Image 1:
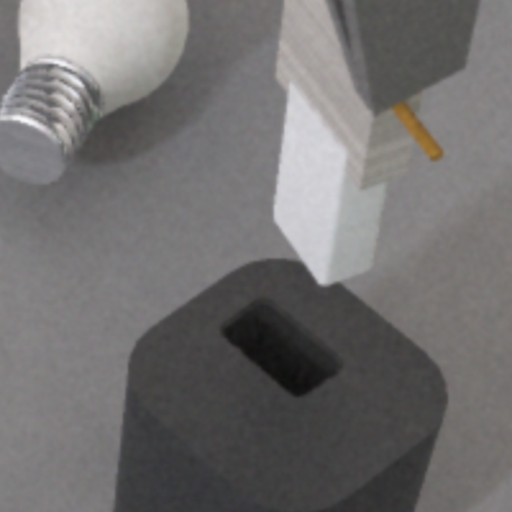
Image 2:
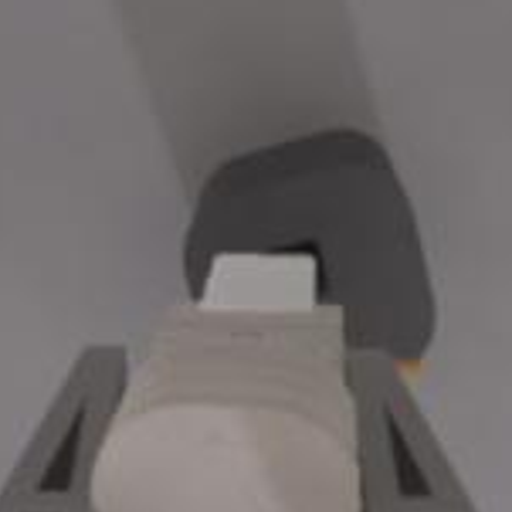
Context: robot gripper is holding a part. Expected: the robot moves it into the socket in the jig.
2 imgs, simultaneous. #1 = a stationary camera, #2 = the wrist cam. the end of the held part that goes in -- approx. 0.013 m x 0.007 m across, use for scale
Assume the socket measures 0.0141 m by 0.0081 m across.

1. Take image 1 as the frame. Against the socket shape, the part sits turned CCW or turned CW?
CW
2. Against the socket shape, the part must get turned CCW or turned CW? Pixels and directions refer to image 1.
CCW
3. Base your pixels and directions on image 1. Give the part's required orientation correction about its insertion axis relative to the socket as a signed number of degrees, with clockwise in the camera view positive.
-17.2°
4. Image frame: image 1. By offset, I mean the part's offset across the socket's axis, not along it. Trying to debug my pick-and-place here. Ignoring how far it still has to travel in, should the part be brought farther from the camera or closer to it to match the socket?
Closer
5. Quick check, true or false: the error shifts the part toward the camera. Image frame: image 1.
False
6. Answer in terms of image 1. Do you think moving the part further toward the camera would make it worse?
No
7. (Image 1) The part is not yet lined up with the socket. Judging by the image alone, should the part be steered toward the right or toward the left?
Toward the left
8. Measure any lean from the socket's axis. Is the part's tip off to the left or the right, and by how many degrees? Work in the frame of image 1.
The right, 1.9°
